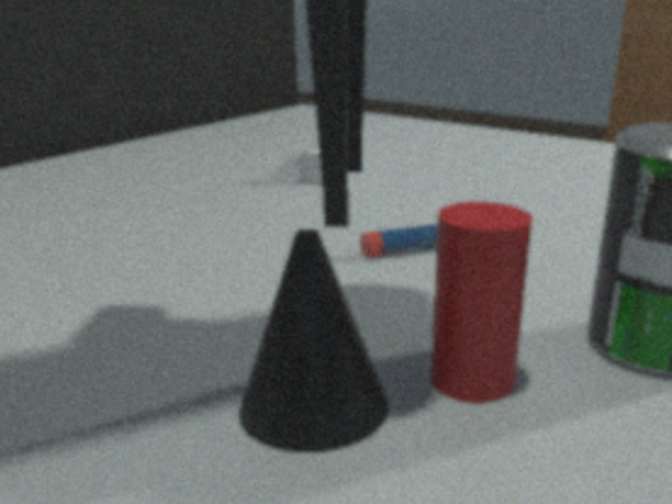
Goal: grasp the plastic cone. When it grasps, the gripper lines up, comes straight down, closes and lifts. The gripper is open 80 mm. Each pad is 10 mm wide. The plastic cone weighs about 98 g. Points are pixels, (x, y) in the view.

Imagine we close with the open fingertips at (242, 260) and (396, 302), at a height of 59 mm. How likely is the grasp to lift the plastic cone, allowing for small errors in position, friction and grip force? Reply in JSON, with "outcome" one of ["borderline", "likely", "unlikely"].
{"outcome": "likely"}
